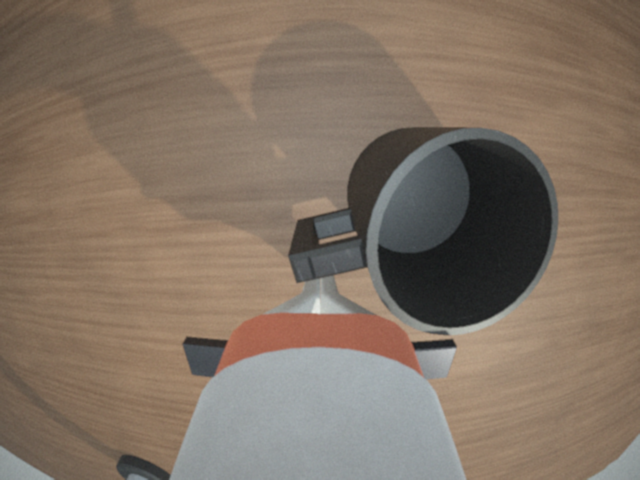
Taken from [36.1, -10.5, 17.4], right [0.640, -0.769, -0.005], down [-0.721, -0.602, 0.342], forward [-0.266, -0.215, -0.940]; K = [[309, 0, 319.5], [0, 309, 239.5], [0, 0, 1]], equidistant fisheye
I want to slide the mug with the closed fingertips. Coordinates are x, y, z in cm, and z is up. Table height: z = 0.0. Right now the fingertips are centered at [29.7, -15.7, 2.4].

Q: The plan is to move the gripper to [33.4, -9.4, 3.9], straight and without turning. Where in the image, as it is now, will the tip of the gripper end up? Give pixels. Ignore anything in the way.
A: [262, 164]

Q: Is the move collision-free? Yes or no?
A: No
